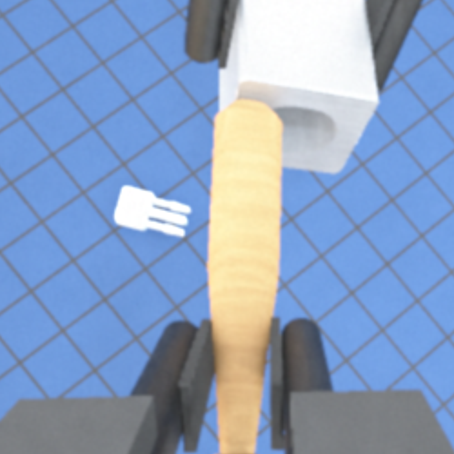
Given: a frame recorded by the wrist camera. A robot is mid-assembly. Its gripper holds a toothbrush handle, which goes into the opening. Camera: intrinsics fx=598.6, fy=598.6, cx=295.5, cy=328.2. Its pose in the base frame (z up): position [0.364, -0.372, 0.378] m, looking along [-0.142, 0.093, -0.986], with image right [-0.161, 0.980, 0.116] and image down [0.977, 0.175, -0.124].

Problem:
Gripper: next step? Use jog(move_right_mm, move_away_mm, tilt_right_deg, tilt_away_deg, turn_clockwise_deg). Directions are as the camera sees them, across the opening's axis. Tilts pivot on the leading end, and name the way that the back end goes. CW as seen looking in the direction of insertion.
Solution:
jog(11.8, 10.4, 4, -9, 1)
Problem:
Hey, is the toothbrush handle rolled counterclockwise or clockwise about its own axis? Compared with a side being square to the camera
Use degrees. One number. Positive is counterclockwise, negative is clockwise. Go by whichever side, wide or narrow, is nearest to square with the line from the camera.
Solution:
-9
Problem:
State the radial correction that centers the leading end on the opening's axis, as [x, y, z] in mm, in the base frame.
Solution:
[-0.1, 13.0, -8.8]
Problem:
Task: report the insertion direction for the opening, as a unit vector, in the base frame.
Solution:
[-0.95, -0.18, -0.25]
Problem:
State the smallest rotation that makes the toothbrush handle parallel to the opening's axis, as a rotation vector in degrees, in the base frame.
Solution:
[1, -9, 3]
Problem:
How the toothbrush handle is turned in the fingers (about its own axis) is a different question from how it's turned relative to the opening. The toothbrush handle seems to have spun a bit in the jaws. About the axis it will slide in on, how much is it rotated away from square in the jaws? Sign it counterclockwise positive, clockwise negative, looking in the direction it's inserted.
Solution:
-13°
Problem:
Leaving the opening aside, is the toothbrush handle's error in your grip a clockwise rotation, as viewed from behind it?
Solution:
Yes
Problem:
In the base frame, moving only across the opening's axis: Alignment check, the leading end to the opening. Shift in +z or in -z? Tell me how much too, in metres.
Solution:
-z, 0.0088 m
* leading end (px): (249, 108)
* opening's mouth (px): (295, 131)
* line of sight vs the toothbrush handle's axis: 58°
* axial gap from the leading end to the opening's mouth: 0.0010 m
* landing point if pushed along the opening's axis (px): (249, 105)
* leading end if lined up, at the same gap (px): (295, 134)
